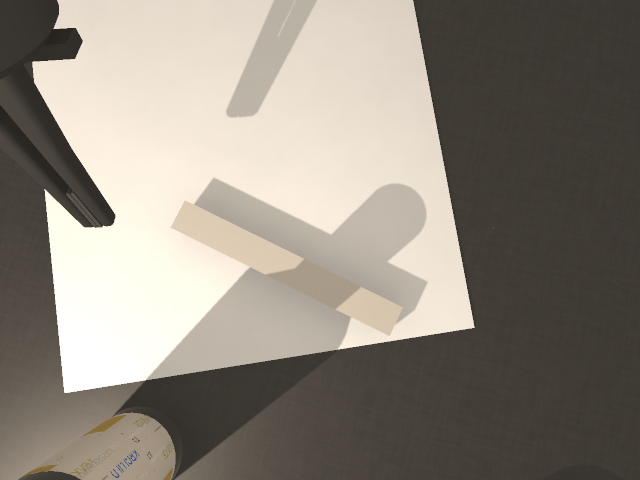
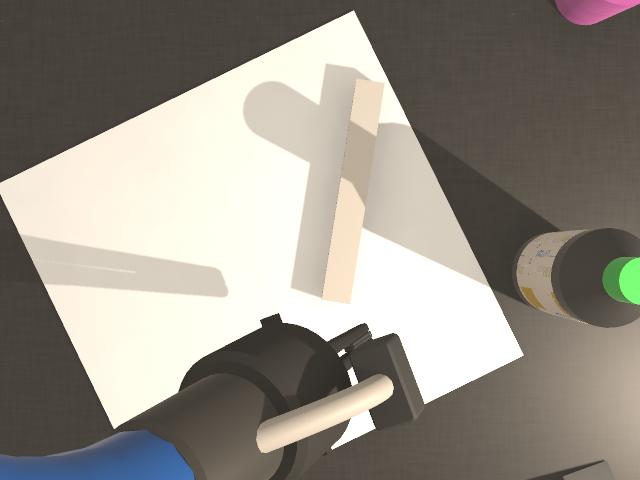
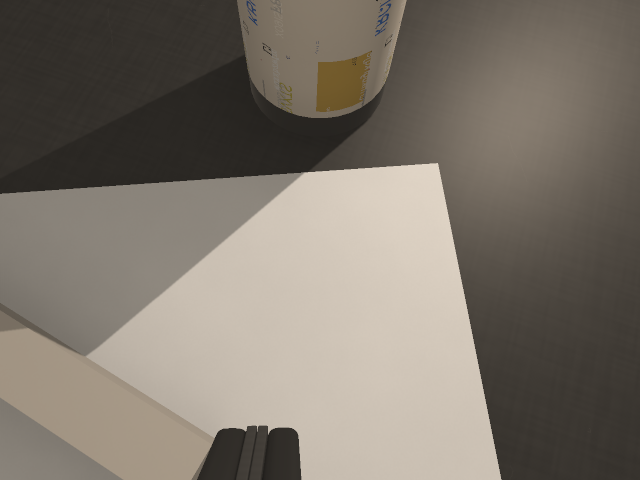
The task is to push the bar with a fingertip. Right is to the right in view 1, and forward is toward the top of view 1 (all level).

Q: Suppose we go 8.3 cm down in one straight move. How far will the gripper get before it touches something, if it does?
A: About 7.7 cm
